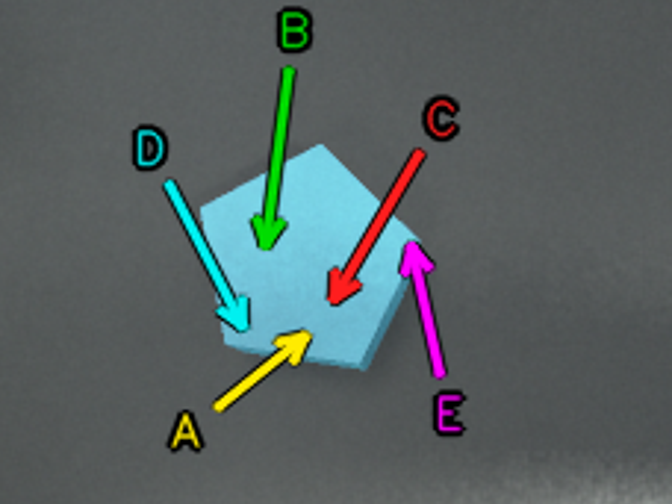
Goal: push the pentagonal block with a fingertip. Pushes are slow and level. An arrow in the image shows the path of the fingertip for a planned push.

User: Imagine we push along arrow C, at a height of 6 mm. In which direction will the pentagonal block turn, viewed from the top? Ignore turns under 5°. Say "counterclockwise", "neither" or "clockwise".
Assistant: clockwise
